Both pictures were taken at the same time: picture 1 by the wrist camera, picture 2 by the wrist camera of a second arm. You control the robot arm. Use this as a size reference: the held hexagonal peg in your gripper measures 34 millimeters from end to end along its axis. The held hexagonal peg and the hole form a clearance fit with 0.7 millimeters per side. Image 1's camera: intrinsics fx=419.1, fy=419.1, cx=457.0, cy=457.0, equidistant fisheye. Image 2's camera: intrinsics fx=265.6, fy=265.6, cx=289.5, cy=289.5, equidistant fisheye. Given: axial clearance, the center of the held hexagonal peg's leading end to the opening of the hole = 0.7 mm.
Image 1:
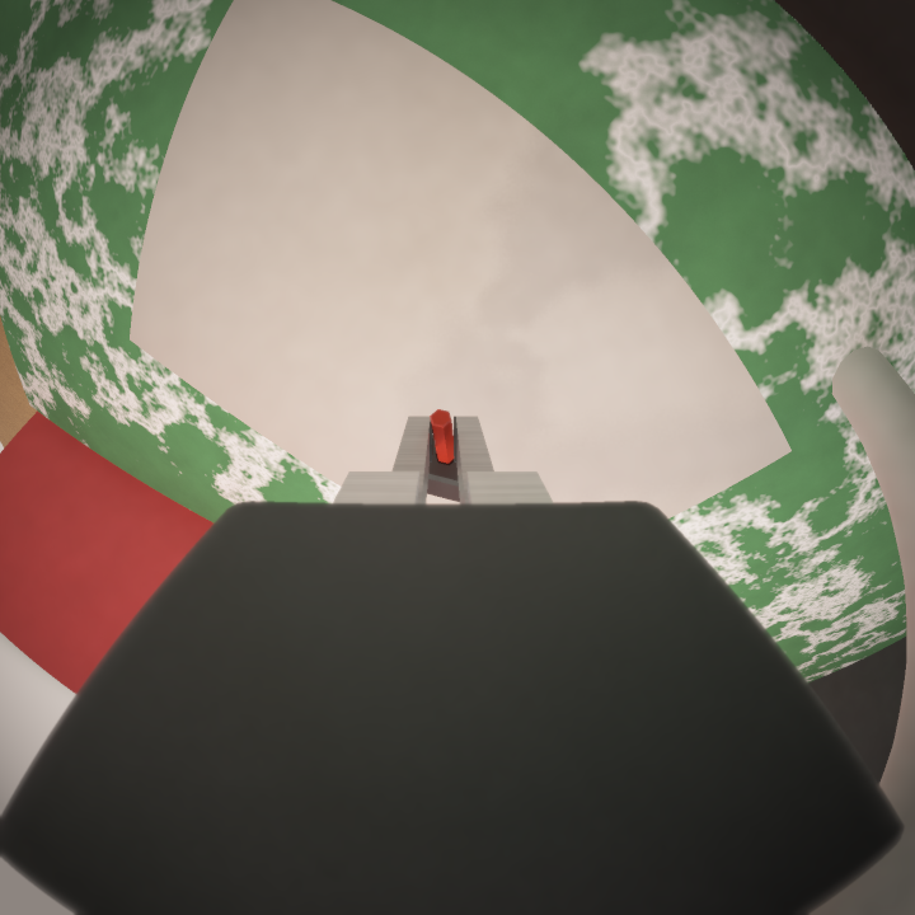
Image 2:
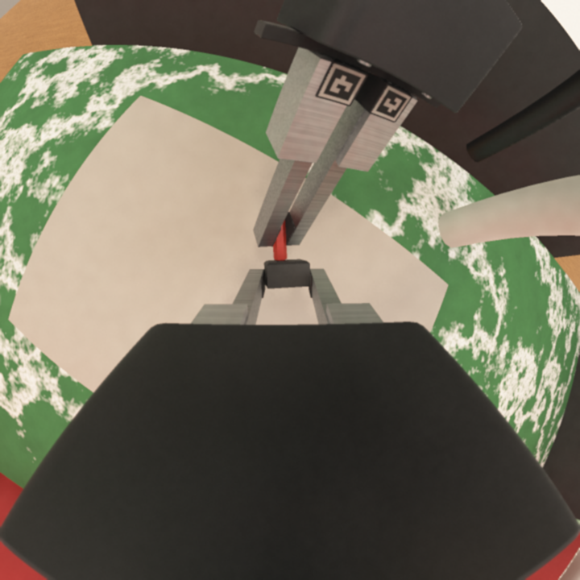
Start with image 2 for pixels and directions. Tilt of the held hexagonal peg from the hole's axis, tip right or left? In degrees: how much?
right, 1.9 degrees
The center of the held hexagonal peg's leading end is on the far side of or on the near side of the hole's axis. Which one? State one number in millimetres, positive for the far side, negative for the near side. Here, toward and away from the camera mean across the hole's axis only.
-0.1
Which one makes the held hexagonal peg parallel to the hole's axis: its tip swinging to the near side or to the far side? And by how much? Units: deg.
near side, 7.8 degrees
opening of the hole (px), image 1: [446, 456]
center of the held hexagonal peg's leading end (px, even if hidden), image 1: [446, 455]
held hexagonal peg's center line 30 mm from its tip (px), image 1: [441, 422]
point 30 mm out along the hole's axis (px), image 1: [447, 417]
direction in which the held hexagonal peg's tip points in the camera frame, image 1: [0.04, 0.45, 0.89]
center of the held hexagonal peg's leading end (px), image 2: [280, 259]
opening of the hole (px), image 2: [280, 260]
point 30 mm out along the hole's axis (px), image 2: [279, 218]
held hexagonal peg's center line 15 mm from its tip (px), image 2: [279, 238]
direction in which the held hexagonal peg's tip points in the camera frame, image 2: [0.06, 0.95, 0.30]
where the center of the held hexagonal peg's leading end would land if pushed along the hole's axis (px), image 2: [280, 260]
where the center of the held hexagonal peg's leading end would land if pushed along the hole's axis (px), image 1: [446, 456]
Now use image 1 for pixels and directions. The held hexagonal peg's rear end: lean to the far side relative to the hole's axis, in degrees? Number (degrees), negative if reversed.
-6.5
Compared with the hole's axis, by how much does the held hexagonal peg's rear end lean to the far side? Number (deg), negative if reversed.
-6.5
